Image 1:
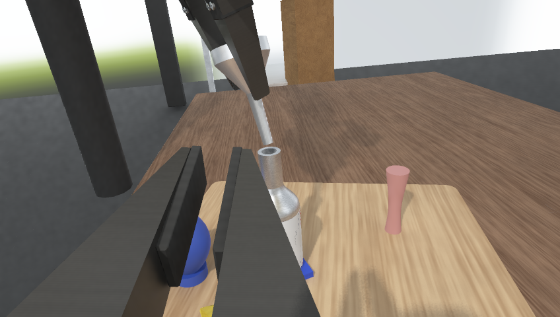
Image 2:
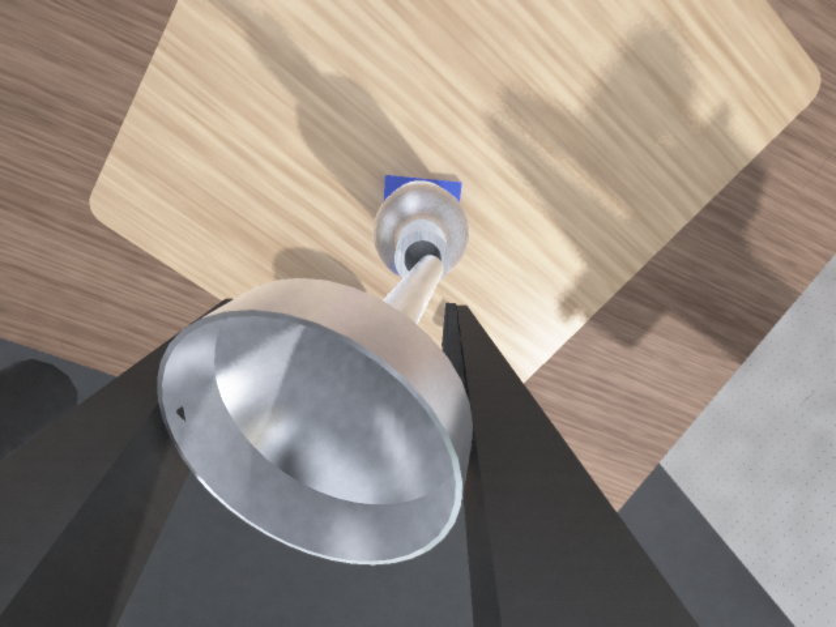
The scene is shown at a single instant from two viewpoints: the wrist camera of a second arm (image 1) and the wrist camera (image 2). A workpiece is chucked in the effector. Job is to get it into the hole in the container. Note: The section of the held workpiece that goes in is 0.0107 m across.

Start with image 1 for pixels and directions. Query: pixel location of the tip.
[268, 143]

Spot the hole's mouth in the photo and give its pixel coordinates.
[269, 151]

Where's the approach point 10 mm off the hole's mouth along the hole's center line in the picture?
[267, 139]

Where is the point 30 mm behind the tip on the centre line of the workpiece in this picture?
[257, 107]

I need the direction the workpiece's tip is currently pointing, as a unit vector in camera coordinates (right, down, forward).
[0.28, 0.93, 0.23]

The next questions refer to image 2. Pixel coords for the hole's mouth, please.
[422, 259]

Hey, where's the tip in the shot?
[430, 268]

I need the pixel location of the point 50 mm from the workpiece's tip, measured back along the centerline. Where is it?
[375, 348]

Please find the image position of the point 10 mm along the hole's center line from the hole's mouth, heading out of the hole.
[423, 266]

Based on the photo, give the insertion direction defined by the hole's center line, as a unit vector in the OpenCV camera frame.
[0.00, -0.36, 0.93]

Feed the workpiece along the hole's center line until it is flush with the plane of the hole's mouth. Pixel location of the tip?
[429, 262]

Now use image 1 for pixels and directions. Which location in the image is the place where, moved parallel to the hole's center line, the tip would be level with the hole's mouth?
[269, 152]

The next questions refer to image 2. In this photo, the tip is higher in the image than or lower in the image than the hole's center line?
Lower

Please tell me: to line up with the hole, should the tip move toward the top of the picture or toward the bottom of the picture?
Up

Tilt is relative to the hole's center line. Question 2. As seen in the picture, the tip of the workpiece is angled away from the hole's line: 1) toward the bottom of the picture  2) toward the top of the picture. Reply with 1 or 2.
2

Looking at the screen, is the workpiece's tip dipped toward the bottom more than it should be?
No

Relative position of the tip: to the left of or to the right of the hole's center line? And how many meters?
Right, 0.002 m

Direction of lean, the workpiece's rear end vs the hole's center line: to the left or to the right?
Left

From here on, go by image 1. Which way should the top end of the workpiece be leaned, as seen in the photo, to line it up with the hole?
Right

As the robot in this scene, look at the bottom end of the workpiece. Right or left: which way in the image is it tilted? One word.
right
